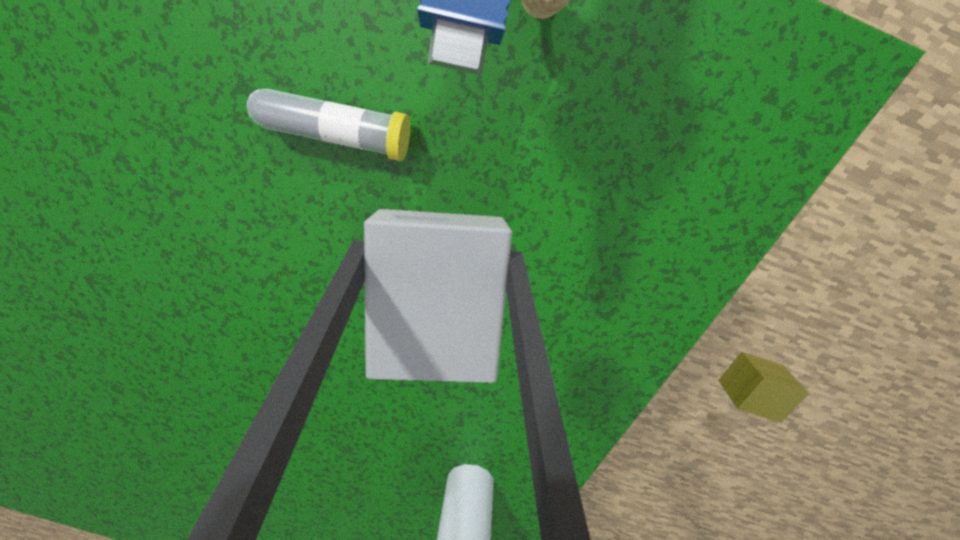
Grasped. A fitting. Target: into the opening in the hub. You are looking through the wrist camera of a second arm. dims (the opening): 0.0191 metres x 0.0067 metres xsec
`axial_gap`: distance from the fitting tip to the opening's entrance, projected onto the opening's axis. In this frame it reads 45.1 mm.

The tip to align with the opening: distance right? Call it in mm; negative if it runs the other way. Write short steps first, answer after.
Tip at (455, 67), opening at (423, 218)
Gap along the axis ≈ 45.1 mm
Pushed straight in, it lands at (447, 216)
Its miss has a component of 23.9 px right
Scale that way ≈ 3.1 px/mm
Offset = 23.9 / 3.1 = 7.7 mm
Final answer: -7.7
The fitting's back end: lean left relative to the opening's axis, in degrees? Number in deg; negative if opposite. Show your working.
Tip at (455, 67)
10 mm back along its center line: (460, 31)
If it were straight, that would be at (457, 29)
The difference has a component of 3.9 px right
At about 3.42 px/mm, that's 3.9 / 3.42 = 1.1 mm
Its back end leans asin(1.1 / 10) = 6° that way, so its tip points left
Final answer: -6
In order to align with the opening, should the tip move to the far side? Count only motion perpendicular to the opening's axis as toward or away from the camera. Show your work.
Tip at (455, 67), opening at (423, 218)
Gap along the axis ≈ 45.1 mm
Pushed straight in, it lands at (447, 216)
Its miss has a component of 3.2 px to the far side
Scale that way ≈ 0.54 px/mm
Offset = 3.2 / 0.54 = 5.9 mm
Final answer: No
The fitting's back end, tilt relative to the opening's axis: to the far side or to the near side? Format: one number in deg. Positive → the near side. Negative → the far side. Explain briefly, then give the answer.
Tip at (455, 67)
10 mm back along its center line: (460, 31)
If it were straight, that would be at (457, 29)
The difference has a component of 1.3 px to the far side
At about 0.98 px/mm, that's 1.3 / 0.98 = 1.3 mm
Its back end leans asin(1.3 / 10) = 7° that way, so its tip points to the near side
Final answer: -7
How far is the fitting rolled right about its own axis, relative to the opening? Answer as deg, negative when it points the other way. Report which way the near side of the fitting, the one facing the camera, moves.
0
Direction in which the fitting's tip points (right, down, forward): [-0.18, 0.97, 0.15]
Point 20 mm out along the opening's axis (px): (425, 152)
